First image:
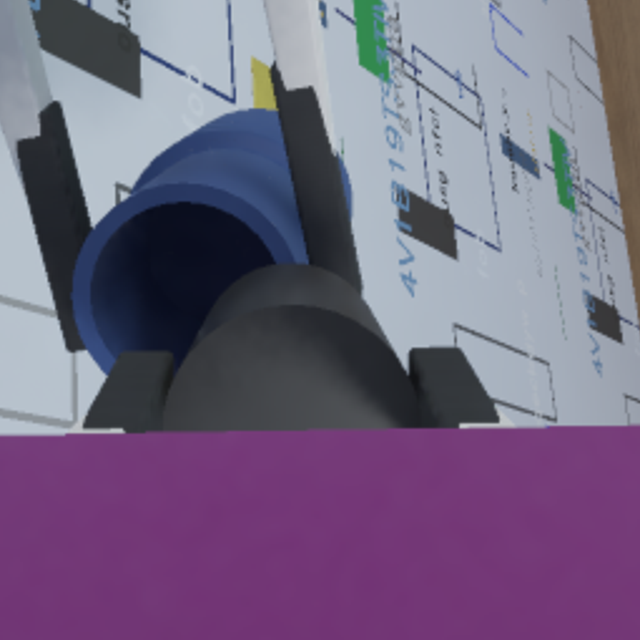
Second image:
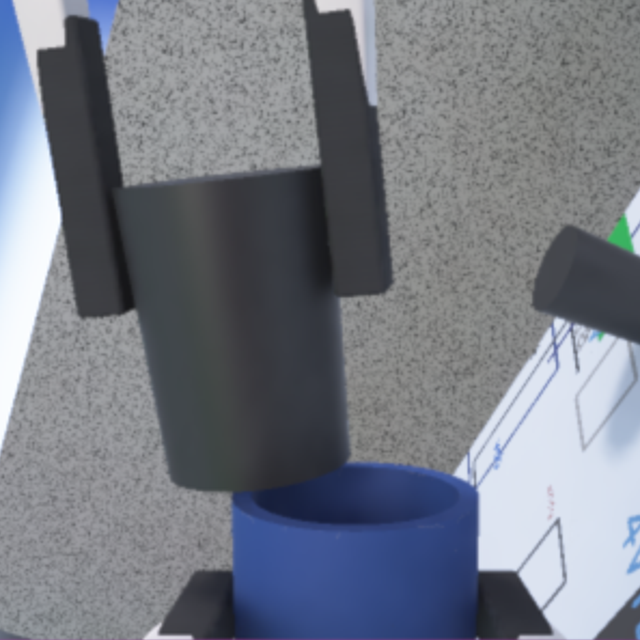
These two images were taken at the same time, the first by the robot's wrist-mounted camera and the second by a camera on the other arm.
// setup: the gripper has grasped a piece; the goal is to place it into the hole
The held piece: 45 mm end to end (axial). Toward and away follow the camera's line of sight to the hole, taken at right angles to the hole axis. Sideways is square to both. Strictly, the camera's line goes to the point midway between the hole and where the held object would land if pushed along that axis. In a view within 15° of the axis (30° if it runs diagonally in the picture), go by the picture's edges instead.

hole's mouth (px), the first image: [186, 298]
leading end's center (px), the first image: [291, 353]
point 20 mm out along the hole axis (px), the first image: [162, 329]
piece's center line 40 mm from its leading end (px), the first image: [291, 421]
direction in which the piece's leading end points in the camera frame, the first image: [-0.02, -0.11, 0.99]
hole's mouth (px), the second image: [355, 493]
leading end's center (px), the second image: [260, 463]
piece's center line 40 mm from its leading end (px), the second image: [227, 211]
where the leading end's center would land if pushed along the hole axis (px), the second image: [260, 473]
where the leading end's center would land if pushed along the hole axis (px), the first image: [292, 350]

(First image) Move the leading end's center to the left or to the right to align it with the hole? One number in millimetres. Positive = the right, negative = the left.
-19.0

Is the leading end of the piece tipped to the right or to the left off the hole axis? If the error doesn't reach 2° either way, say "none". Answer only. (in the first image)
left

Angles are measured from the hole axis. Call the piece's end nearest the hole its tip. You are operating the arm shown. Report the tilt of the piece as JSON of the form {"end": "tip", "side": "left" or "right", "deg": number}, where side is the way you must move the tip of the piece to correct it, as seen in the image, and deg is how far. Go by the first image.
{"end": "tip", "side": "right", "deg": 4}

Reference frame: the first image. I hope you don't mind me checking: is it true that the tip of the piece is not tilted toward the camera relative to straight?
Yes

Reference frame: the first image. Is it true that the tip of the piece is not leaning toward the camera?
Yes

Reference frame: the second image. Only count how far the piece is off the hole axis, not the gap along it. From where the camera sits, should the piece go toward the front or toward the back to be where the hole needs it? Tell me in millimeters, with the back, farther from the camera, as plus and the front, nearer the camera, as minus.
-11.9 mm

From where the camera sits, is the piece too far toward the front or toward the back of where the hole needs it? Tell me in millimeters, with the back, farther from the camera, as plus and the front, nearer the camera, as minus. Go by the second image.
+11.9 mm
